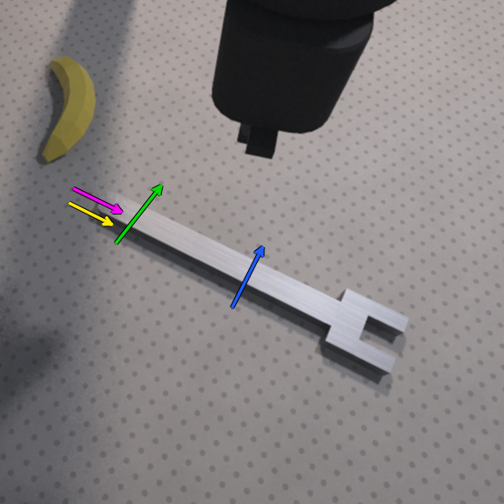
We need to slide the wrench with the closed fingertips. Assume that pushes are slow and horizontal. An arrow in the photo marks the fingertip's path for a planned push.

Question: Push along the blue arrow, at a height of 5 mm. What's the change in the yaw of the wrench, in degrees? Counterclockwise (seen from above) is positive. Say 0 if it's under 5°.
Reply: -17
